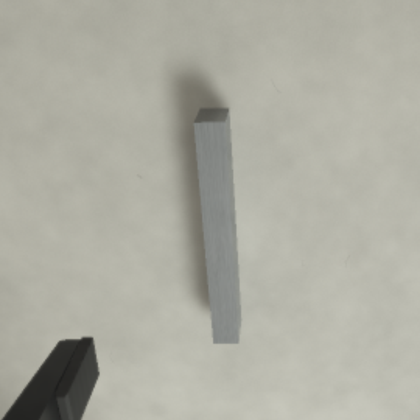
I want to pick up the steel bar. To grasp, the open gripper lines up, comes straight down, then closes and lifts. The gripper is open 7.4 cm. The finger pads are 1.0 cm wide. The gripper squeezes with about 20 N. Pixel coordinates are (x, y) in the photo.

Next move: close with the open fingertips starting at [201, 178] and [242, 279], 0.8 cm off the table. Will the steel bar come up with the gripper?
No
